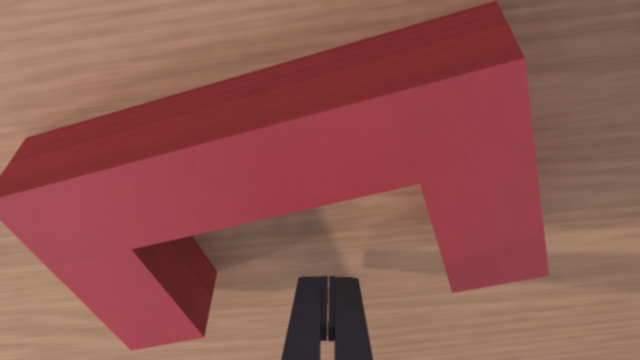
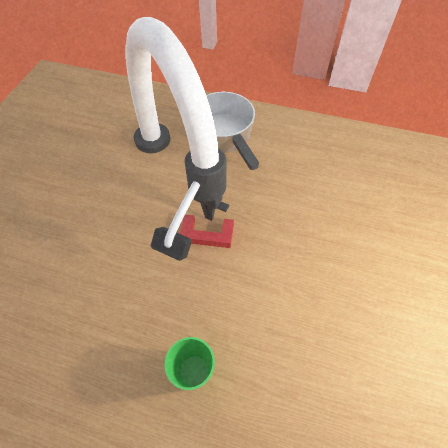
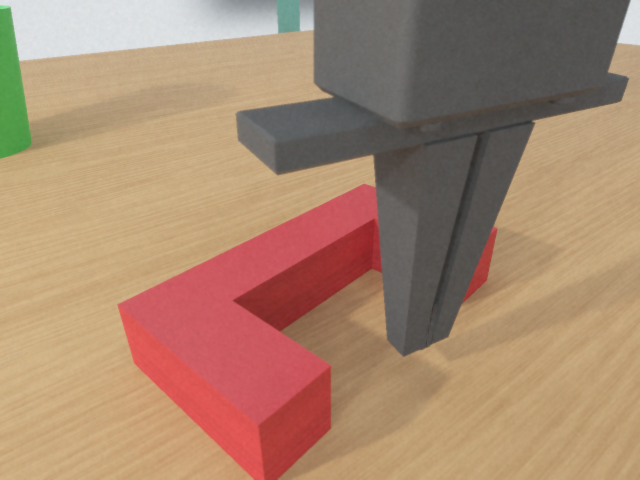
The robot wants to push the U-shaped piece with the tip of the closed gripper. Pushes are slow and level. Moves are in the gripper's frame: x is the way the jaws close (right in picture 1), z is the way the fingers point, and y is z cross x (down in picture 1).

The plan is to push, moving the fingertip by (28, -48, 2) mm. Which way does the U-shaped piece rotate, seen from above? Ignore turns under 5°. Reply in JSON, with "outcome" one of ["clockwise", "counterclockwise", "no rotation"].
{"outcome": "counterclockwise"}
